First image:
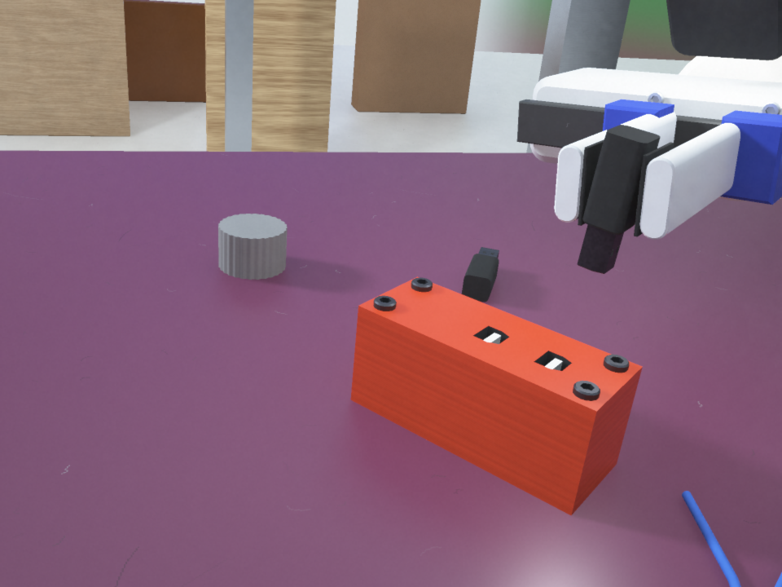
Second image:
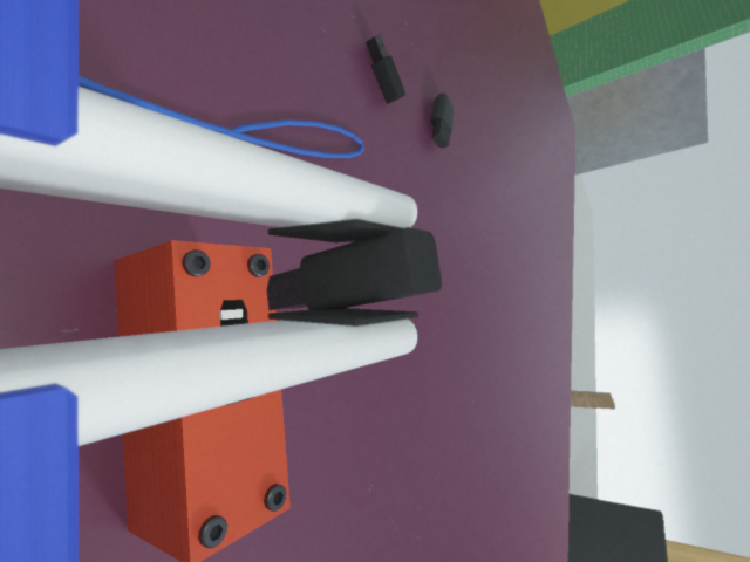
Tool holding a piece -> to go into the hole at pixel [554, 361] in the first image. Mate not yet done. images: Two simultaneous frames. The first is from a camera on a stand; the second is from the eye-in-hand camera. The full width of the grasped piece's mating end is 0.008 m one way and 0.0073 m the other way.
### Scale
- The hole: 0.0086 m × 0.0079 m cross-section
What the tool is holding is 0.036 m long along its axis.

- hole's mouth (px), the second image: (234, 314)
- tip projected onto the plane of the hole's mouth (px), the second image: (210, 303)

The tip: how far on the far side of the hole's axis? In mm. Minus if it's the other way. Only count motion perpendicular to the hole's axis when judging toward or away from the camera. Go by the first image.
5

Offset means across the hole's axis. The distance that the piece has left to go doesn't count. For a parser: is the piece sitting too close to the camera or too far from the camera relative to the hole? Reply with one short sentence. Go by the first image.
It is too far from the camera.
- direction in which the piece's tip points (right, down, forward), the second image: [-0.80, 0.17, 0.57]

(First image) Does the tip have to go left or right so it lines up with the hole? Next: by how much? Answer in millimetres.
left, 5 mm

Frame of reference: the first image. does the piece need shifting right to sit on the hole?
no
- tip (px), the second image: (280, 293)
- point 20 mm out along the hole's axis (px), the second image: (283, 308)

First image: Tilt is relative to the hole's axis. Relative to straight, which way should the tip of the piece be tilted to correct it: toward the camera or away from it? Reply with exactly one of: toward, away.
toward

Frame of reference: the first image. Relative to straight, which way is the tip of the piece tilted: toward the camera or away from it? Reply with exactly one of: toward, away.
away
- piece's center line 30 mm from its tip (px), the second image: (396, 266)
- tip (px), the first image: (596, 266)
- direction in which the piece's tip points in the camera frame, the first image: [-0.13, 0.87, 0.48]
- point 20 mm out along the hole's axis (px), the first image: (567, 295)
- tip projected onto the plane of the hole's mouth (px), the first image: (575, 357)

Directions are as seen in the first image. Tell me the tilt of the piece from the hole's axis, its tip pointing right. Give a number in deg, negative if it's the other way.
-3

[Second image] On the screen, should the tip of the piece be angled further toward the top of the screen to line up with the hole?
Yes
